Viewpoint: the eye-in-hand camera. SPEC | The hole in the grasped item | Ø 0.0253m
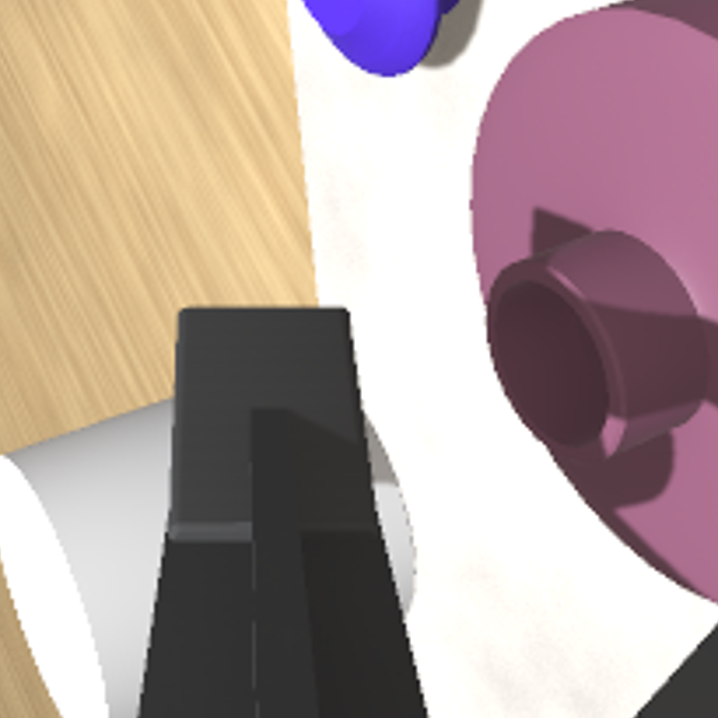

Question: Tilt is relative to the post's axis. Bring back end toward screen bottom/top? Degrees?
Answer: Toward screen bottom, 1.8°
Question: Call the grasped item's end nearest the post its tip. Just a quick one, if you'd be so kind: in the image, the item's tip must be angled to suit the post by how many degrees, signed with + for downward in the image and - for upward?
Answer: -1.8°
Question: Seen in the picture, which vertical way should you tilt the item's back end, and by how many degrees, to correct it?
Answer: Down, 1.8°
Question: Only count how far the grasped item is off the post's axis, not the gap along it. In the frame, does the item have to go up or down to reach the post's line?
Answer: It has to go up in the frame.
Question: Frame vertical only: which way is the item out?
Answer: Toward the bottom
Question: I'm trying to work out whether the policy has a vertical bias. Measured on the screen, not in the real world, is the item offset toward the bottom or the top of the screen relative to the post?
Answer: Bottom
